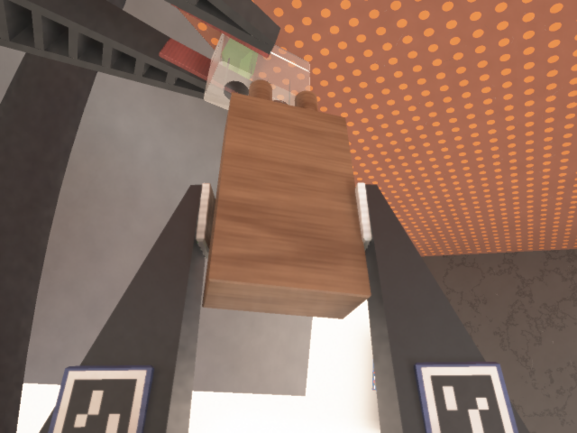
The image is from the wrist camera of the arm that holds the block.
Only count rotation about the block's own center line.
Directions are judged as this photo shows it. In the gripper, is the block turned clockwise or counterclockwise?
clockwise
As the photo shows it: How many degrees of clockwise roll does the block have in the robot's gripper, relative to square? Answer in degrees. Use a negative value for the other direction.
15
